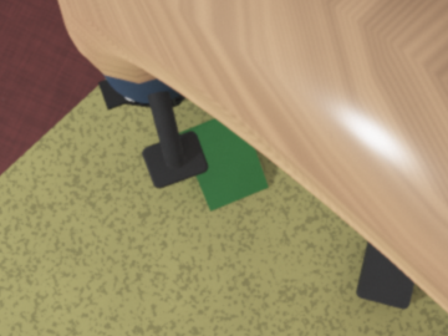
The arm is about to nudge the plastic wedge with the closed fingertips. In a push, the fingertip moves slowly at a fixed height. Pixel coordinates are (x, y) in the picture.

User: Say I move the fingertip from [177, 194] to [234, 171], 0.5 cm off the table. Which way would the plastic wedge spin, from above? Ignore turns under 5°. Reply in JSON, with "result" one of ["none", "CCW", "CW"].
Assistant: {"result": "CCW"}
